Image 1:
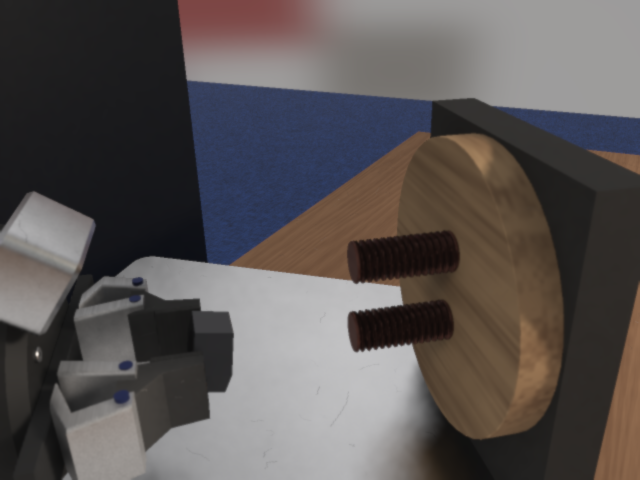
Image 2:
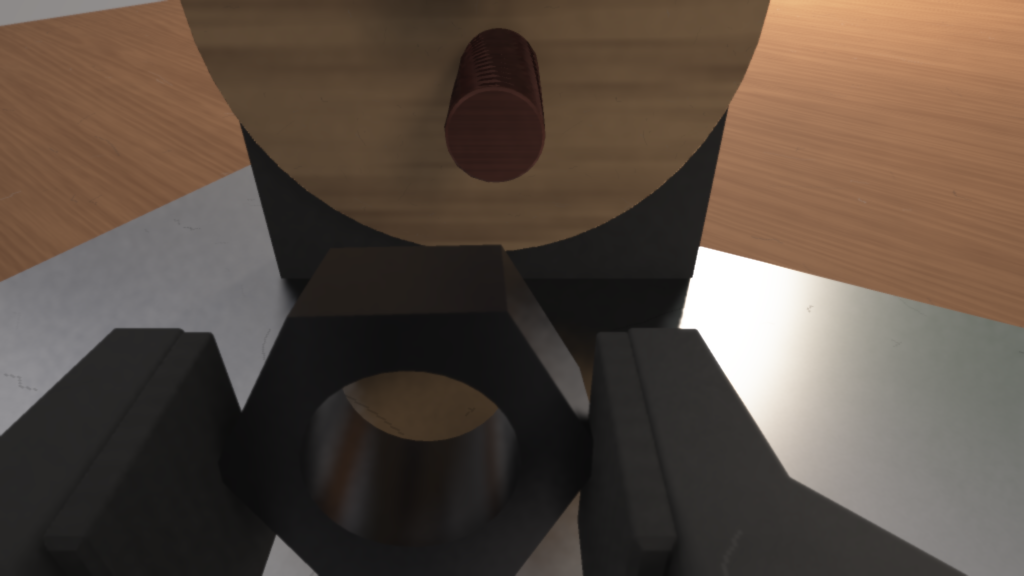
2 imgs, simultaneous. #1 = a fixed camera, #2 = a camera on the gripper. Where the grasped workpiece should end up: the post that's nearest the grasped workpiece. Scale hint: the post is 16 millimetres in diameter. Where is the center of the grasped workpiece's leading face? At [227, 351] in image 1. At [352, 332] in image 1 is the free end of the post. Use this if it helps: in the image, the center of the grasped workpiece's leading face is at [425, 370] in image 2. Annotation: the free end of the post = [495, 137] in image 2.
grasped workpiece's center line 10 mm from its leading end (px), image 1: [200, 351]
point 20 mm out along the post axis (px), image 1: [299, 339]
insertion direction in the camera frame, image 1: [0.98, -0.11, 0.18]
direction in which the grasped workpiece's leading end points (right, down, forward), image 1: [0.95, 0.06, 0.30]
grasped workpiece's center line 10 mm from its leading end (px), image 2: [415, 435]
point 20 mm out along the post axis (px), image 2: [491, 198]
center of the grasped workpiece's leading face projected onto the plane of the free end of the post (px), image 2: [459, 167]
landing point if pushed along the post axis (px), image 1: [348, 334]
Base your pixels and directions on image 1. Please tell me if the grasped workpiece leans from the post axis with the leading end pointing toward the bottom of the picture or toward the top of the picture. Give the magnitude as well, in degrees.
8 degrees down
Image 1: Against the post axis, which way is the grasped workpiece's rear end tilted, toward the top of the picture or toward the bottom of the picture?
up
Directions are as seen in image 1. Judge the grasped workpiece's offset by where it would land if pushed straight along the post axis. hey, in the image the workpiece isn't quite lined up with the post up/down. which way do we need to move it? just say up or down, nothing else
up
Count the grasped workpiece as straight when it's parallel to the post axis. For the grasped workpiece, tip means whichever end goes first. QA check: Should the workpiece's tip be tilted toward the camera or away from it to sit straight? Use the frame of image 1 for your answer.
The tip should be tilted 9° toward the camera.
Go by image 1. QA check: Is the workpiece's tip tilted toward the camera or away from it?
The tip is tilted 9° away from the camera.
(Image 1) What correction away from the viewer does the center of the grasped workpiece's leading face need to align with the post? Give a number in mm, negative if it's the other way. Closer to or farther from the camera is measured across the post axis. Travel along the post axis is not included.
-8
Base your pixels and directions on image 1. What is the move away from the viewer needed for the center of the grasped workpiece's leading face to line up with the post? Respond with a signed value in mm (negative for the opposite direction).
-8
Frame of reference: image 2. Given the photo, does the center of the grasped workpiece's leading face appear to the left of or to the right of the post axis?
left
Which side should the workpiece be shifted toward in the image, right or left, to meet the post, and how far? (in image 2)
Right, 5 mm
